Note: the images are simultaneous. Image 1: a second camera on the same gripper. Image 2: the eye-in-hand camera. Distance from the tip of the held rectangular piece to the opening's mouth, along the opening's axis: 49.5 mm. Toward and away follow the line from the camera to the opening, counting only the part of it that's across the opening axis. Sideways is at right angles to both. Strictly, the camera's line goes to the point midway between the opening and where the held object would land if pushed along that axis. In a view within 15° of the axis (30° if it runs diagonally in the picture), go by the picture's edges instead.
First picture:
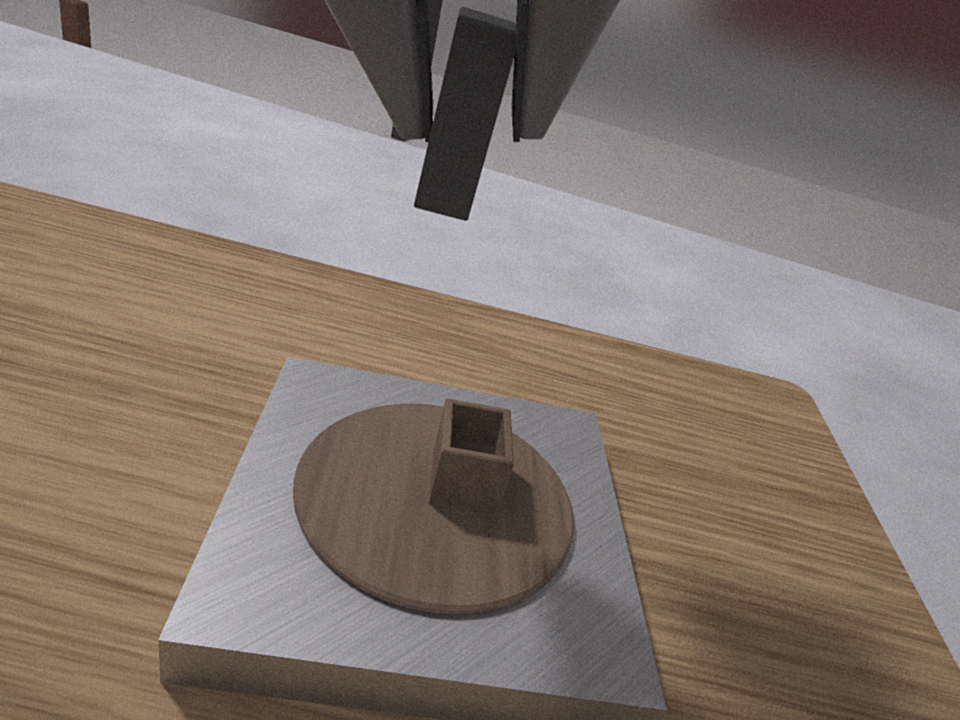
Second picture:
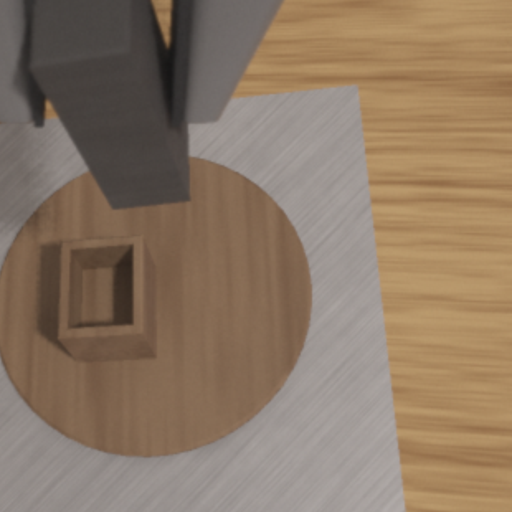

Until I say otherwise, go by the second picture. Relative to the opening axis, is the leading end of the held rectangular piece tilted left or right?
Right
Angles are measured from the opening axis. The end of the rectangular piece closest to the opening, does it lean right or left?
It leans right.
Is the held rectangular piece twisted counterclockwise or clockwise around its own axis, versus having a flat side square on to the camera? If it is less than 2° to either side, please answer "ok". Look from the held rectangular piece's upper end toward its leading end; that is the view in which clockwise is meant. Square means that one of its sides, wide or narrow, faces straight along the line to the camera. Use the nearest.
Clockwise
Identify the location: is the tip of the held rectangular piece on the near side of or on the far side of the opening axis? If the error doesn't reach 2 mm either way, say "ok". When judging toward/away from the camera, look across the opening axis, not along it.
Near side
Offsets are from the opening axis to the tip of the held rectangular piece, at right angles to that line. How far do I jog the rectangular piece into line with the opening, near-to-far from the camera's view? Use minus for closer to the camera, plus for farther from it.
+10 mm
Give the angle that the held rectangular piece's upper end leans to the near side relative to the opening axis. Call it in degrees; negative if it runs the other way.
-1
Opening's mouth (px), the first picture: x=478, y=428
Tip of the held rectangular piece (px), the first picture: x=442, y=202
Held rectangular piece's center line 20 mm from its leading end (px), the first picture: x=469, y=96
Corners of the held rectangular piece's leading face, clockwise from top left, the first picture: x=420, y=184, x=466, y=197, x=465, y=221, x=415, y=208
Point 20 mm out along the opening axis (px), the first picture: x=498, y=355
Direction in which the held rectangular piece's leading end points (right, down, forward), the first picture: [-0.26, 0.82, 0.51]
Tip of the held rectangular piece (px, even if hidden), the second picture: x=151, y=159
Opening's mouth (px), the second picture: x=100, y=285
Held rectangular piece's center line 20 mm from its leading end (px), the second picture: x=112, y=72
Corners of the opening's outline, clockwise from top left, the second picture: x=69, y=248, x=132, y=243, x=132, y=323, x=67, y=327
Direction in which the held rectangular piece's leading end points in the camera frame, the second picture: [0.26, 0.37, 0.89]
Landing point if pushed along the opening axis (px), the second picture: x=196, y=292
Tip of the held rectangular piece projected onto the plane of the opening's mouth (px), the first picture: x=401, y=406
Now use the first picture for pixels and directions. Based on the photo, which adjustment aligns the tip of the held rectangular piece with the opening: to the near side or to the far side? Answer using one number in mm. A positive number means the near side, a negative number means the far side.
1
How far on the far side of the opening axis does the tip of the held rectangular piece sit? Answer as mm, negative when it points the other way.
1
